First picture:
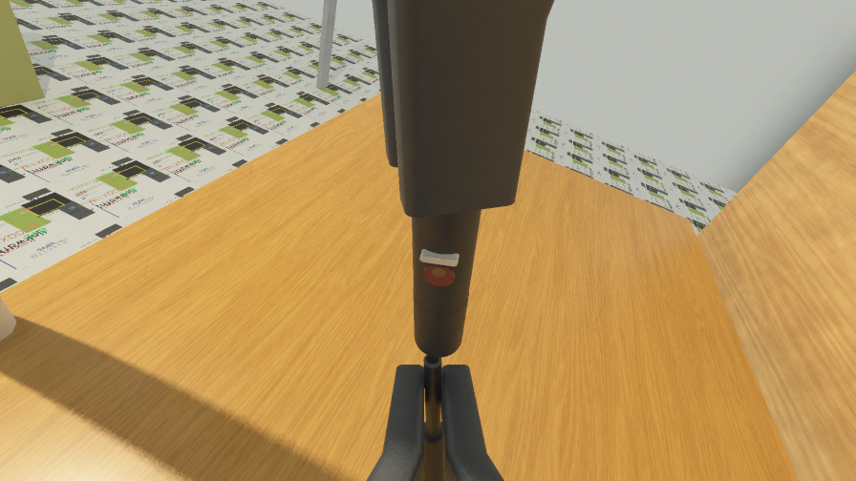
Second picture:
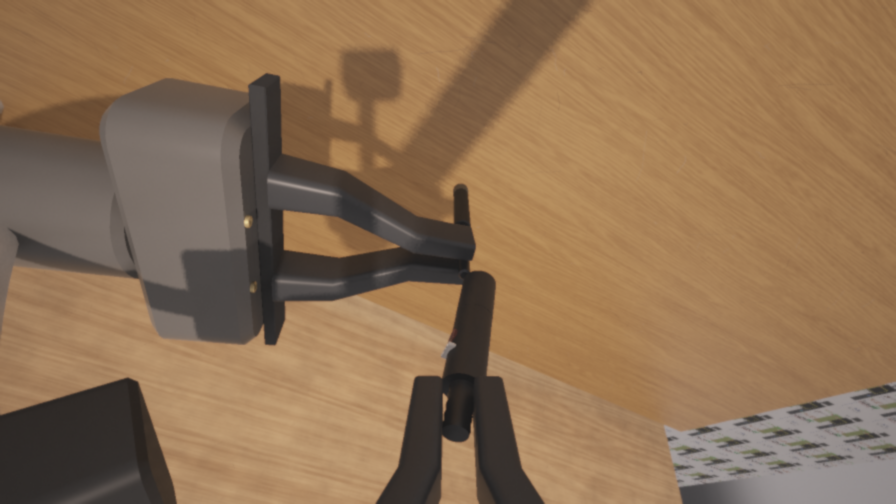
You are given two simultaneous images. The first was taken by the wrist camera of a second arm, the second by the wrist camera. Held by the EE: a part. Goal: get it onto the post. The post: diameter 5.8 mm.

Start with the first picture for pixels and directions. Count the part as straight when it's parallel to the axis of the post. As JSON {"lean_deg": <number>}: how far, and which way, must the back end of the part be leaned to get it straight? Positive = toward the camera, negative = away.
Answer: {"lean_deg": -9}
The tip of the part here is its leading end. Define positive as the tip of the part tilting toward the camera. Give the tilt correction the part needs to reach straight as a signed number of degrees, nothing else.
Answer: 9
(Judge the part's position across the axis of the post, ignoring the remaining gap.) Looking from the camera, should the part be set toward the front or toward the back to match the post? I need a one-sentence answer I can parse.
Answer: It should be set toward the front.
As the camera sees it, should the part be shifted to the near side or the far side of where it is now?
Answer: the near side
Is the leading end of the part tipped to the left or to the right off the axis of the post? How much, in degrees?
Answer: left, 2°
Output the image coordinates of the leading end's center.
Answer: (438, 335)
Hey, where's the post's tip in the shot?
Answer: (432, 358)
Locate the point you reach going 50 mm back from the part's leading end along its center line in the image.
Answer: (445, 225)
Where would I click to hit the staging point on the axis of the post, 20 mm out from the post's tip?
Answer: (432, 315)
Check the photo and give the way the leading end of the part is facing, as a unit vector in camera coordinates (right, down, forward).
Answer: [-0.01, 0.70, 0.72]
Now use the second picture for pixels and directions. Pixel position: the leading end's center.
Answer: (479, 283)
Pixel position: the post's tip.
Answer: (464, 275)
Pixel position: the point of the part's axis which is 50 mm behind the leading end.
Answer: (466, 364)
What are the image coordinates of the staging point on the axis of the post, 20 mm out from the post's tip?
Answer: (465, 302)
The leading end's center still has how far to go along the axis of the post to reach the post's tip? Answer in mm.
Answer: 1.6 mm
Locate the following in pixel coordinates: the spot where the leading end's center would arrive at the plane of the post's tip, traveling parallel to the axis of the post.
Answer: (479, 281)
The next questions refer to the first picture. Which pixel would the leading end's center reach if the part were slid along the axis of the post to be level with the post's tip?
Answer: (438, 338)
